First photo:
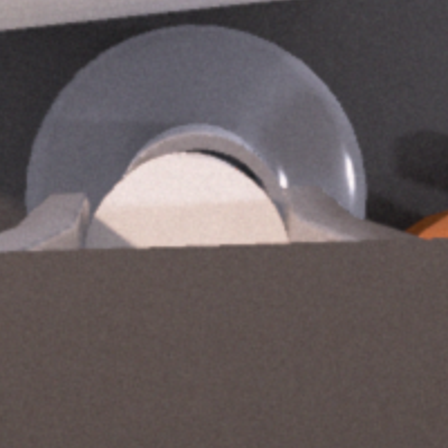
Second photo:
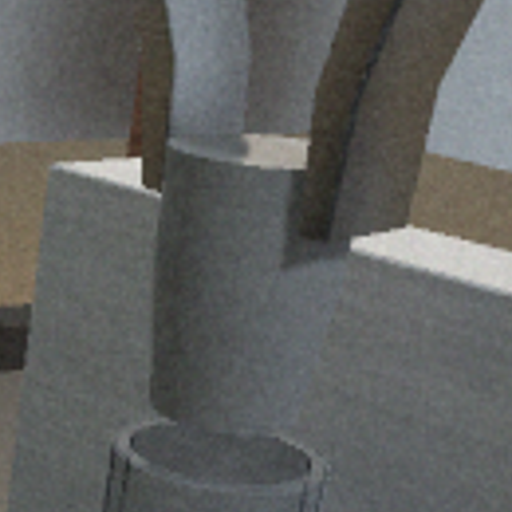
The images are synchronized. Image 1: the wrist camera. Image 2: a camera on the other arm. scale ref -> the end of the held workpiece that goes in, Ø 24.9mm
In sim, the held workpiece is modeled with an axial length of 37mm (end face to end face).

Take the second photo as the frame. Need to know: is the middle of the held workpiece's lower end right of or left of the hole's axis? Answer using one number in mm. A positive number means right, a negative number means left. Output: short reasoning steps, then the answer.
Leading end at [222, 410], hole at [219, 451]
Gap along the axis ≈ 5.3 mm
Pushed straight in, it lands at [215, 445]
Its miss has a component of 4.8 px left
Scale that way ≈ 7.23 px/mm
Offset = 4.8 / 7.23 = 0.7 mm
So: -0.7
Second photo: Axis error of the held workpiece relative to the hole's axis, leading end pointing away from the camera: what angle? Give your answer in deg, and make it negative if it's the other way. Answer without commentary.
0
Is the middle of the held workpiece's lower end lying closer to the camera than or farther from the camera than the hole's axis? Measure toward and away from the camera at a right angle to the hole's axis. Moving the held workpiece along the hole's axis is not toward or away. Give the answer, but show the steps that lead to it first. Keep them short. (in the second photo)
Leading end at [222, 410], hole at [219, 451]
Gap along the axis ≈ 5.3 mm
Pushed straight in, it lands at [215, 445]
Its miss has a component of 6.3 px farther from the camera
Scale that way ≈ 2.24 px/mm
Offset = 6.3 / 2.24 = 2.8 mm
So: Farther
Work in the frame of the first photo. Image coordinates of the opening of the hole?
[200, 225]
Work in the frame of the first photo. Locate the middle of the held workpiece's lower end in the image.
[185, 220]
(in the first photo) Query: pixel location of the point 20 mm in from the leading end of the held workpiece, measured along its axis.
[186, 240]
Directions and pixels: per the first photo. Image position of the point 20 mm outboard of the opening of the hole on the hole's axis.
[202, 243]
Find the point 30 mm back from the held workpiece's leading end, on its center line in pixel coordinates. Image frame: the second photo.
[258, 201]
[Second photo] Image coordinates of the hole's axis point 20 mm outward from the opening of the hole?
[243, 316]
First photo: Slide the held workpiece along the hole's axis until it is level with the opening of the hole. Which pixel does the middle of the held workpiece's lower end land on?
[185, 216]
